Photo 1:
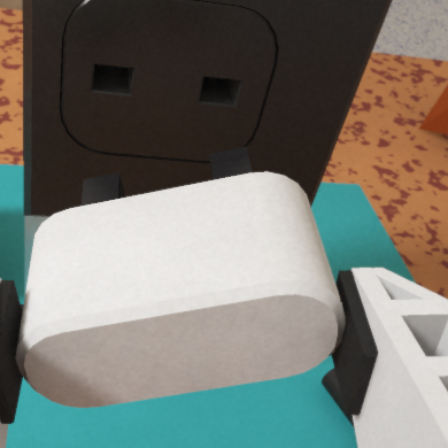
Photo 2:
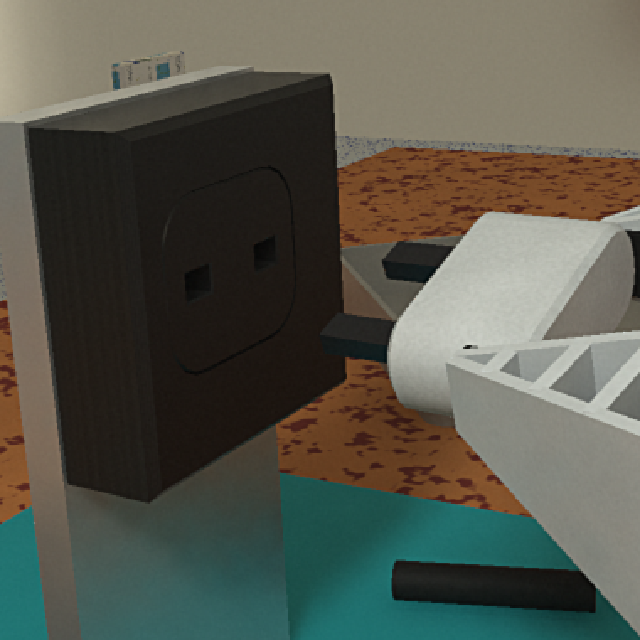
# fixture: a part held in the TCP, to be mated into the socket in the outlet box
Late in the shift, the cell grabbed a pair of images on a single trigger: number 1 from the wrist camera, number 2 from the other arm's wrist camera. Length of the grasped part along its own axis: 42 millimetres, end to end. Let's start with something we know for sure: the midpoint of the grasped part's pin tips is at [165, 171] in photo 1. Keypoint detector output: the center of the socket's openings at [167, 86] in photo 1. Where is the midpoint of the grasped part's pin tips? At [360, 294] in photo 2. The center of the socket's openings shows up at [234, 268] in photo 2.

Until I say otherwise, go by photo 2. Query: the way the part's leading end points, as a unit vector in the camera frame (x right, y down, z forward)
[-0.81, -0.13, 0.58]
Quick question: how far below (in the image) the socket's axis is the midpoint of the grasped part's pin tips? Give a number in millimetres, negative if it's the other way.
2
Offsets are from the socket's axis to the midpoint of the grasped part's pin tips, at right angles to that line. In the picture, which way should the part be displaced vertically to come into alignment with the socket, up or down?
Up
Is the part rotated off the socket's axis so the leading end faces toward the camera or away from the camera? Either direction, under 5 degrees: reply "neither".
neither
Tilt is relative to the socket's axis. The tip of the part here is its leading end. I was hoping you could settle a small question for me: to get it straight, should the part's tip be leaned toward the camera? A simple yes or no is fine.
Yes
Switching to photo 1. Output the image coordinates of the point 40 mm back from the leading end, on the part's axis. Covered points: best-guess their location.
[178, 344]
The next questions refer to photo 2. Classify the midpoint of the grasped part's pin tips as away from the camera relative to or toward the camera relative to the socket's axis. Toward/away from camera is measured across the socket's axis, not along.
Toward
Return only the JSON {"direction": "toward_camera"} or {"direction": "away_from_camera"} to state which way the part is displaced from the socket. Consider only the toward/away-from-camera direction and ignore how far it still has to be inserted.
{"direction": "toward_camera"}
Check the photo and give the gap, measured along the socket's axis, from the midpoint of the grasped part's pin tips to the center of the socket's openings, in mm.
29 mm
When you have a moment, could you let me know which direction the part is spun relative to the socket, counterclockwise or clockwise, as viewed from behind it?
Counterclockwise
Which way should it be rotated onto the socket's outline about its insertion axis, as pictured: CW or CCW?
CW
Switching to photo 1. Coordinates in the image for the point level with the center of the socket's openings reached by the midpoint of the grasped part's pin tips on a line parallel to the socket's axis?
[153, 91]
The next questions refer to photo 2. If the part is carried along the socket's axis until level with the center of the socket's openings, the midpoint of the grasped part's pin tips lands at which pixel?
[226, 278]
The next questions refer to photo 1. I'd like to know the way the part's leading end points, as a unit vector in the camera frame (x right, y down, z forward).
[-0.04, -0.73, 0.68]
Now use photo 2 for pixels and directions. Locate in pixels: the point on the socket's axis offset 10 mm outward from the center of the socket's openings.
[278, 273]
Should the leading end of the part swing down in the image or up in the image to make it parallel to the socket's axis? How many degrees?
Down, 0.8 degrees
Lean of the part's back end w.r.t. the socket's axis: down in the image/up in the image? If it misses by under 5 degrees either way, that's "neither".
neither
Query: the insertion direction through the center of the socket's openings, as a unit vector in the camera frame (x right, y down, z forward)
[-0.83, -0.12, 0.54]
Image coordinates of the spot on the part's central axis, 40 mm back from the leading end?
[574, 324]
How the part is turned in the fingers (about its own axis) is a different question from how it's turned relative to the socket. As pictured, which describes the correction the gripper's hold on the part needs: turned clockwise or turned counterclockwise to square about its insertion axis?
It needs to be turned clockwise.
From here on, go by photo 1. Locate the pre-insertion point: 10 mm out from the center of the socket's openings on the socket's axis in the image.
[171, 111]
